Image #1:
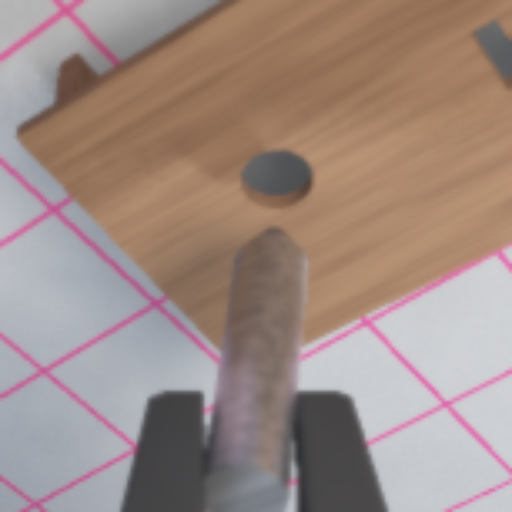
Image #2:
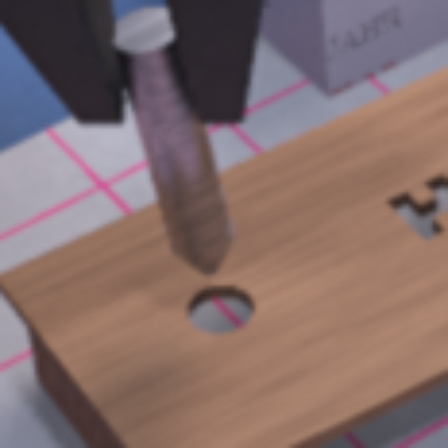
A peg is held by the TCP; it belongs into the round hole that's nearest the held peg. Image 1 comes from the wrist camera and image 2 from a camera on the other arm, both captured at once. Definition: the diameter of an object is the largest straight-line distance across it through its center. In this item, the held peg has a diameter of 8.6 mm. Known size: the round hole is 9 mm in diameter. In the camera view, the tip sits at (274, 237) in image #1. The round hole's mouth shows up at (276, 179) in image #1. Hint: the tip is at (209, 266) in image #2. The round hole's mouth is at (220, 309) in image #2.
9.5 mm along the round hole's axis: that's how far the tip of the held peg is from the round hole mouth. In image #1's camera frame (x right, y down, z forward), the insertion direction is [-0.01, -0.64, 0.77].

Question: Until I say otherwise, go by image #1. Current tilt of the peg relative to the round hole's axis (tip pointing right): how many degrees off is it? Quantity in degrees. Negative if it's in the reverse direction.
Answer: 6
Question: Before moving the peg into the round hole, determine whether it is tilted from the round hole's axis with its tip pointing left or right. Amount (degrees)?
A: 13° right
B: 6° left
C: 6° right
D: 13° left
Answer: C
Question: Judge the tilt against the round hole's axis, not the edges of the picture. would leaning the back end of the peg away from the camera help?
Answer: yes
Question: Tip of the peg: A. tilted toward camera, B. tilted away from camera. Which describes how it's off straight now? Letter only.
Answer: B
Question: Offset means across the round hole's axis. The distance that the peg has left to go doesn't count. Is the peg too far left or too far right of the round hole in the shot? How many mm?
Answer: Left, 0.7 mm
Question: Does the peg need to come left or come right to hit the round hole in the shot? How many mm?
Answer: Right, 0.7 mm
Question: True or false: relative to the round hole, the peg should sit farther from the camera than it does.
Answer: False
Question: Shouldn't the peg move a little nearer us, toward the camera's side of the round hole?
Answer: Yes
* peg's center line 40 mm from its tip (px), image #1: (244, 495)
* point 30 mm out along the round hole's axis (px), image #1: (288, 350)
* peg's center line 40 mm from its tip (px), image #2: (146, 30)
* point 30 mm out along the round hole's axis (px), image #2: (202, 144)
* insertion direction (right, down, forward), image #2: [0.14, 0.73, 0.67]
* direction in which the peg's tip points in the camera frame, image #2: [0.25, 0.74, 0.63]
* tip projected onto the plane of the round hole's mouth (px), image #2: (215, 316)
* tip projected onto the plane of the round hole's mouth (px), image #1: (271, 189)
